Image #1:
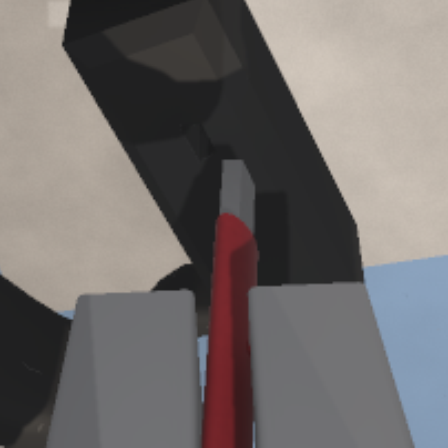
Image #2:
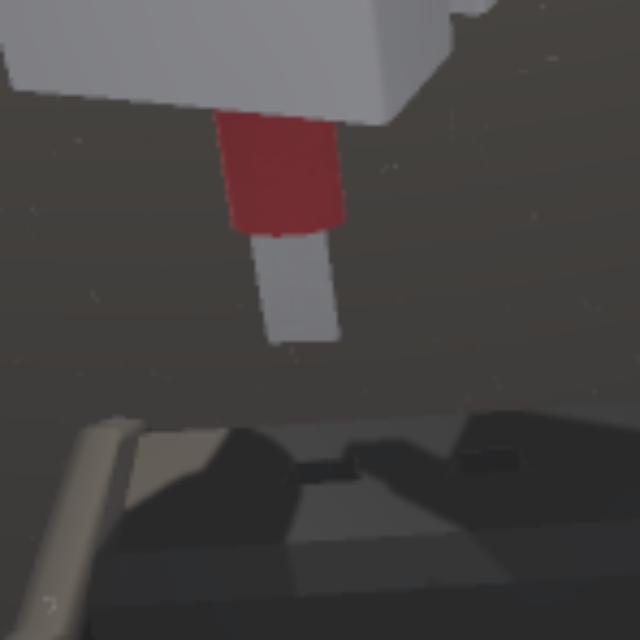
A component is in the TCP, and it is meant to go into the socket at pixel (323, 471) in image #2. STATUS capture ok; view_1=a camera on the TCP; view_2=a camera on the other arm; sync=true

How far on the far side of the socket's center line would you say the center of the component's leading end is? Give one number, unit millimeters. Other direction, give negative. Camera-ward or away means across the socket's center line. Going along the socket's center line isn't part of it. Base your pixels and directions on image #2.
4.6
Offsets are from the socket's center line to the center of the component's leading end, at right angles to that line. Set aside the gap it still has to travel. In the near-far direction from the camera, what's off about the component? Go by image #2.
It's too far from the camera.
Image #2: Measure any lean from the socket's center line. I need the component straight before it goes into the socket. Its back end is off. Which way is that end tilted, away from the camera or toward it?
Toward the camera.
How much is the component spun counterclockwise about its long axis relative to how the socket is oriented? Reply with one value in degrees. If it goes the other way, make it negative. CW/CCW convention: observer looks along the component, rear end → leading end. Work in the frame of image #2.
-2
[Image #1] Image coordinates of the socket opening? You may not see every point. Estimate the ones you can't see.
(199, 141)
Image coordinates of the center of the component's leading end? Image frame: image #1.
(240, 173)
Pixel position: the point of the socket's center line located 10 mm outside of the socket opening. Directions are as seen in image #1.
(197, 211)
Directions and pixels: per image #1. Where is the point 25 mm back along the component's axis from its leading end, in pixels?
(229, 401)
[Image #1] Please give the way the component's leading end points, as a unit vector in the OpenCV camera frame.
[0.08, -0.52, 0.85]
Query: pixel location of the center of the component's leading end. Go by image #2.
(305, 333)
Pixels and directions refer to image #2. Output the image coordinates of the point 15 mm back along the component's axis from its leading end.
(275, 123)
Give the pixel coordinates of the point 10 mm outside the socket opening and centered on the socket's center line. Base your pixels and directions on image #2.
(302, 340)
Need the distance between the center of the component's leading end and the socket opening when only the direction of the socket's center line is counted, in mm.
7.2 mm
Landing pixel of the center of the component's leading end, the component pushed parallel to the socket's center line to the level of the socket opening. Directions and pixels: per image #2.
(319, 424)
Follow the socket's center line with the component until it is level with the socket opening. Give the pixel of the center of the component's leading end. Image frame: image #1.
(239, 124)
